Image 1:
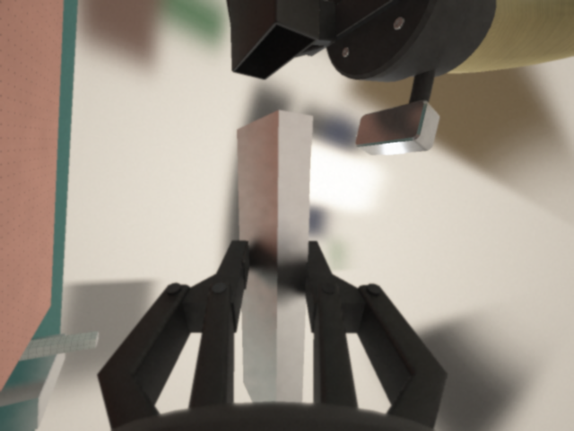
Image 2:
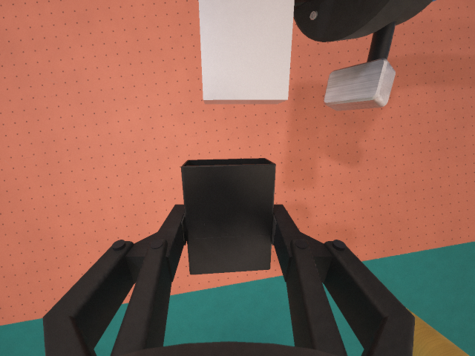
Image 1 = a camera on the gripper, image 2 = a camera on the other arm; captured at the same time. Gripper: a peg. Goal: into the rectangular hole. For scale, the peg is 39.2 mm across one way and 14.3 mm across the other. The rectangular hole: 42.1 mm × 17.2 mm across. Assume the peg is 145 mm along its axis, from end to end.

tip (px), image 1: (269,123)
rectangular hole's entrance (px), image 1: (269,58)
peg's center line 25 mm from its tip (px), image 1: (269,183)
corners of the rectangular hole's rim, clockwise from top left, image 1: (276,24), (315,39), (264,79), (233,71)
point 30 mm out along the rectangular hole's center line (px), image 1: (269,130)
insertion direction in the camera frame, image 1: [0.01, -0.98, -0.19]
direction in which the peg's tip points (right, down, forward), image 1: [0.01, -0.98, -0.19]
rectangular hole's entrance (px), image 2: (227,161)
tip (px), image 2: (243,102)
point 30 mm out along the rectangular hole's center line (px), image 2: (227,98)
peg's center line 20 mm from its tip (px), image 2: (244,56)
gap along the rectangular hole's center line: 2.9 cm
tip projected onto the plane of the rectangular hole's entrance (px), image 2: (243,159)
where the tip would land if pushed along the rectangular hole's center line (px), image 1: (269,45)
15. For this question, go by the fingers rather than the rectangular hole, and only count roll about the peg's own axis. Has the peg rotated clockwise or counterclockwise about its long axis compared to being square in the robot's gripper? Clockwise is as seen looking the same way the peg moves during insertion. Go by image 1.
clockwise
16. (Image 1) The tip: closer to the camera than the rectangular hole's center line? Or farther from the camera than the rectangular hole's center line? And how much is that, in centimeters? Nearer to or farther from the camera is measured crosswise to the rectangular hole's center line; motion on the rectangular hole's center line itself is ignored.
1.0 cm closer
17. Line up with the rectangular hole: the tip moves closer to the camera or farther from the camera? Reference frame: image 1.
farther
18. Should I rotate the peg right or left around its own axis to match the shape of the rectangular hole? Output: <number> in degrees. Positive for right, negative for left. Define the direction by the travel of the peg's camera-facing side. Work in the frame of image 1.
0
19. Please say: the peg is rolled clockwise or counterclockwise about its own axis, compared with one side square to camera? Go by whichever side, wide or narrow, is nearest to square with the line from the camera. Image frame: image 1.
clockwise
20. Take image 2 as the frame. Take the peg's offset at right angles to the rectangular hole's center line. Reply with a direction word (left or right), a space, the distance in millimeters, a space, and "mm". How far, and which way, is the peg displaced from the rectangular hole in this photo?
right 8 mm
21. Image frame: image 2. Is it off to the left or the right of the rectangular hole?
right
